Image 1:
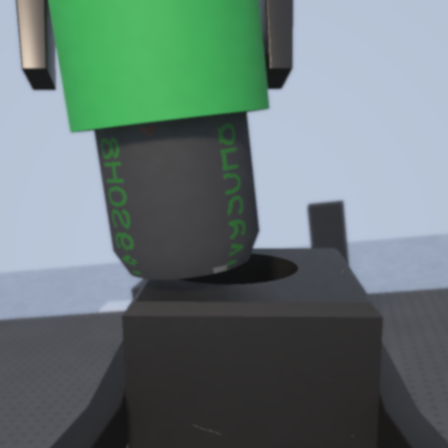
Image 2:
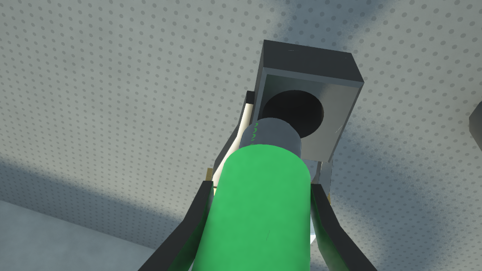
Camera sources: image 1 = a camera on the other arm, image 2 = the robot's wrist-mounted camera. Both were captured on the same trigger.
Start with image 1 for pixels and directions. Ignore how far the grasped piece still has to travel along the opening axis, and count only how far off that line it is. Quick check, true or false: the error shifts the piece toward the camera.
True
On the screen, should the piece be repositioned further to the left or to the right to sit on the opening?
It should be repositioned further to the right.
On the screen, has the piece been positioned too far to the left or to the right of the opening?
It has been positioned too far to the left.
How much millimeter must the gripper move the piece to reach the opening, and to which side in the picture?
9.0 mm to the right
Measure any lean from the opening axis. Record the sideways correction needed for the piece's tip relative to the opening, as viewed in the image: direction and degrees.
Left, 6.1°
